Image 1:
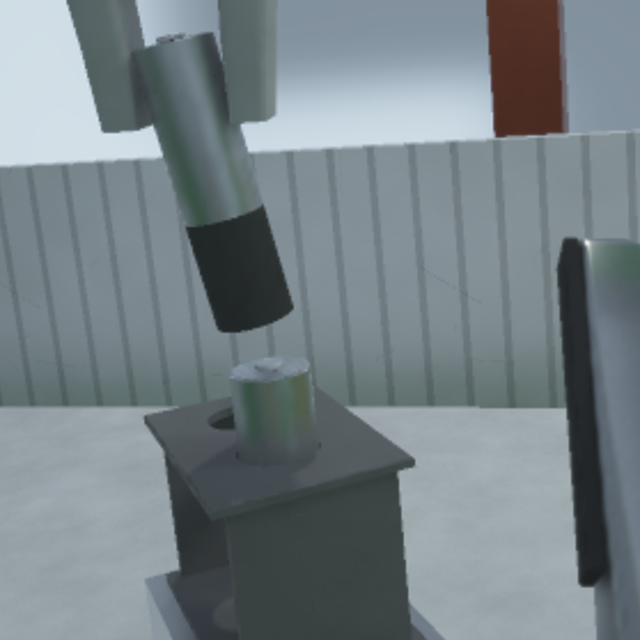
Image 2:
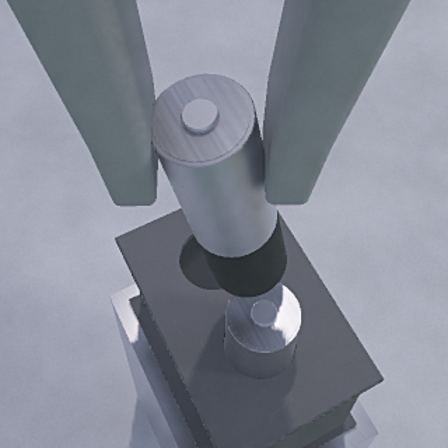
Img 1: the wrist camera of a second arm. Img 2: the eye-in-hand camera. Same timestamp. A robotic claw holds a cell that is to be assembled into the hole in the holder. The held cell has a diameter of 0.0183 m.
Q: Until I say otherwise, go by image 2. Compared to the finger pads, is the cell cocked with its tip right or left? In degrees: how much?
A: Right, 9°
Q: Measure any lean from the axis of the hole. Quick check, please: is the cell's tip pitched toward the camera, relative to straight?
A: No
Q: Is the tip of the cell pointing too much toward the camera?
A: No
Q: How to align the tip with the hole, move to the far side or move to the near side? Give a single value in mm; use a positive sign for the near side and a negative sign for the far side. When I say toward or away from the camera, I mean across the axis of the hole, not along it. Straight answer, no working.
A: -13.8
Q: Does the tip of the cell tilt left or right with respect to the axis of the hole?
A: Right
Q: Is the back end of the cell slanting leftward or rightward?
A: It slants leftward.
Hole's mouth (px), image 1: [245, 416]
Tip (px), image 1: [256, 318]
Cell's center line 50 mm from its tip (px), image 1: [192, 108]
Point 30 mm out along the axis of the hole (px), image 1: [231, 301]
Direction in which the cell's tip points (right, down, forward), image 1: [0.24, 0.94, 0.27]
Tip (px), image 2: [248, 260]
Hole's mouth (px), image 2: [213, 257]
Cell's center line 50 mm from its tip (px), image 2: [215, 160]
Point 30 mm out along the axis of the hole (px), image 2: [213, 205]
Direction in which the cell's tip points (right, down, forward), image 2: [0.13, 0.53, 0.84]
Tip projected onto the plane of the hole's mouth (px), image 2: [244, 306]
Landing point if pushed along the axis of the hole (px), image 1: [269, 435]
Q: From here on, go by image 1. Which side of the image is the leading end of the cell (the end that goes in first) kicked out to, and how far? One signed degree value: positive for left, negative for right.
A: -10°
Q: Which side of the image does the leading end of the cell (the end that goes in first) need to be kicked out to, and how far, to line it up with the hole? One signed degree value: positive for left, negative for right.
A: 10°
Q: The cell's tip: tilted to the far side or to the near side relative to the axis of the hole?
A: Far side
